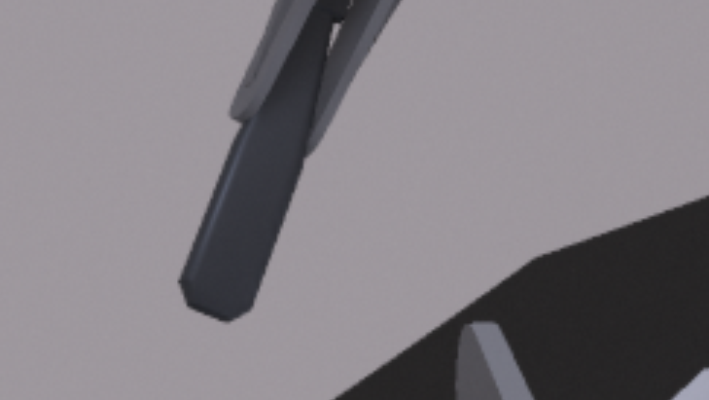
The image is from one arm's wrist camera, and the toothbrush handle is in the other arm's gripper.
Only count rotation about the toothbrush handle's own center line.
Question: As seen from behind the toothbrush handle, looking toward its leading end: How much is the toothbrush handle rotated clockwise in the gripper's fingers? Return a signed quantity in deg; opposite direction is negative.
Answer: +17
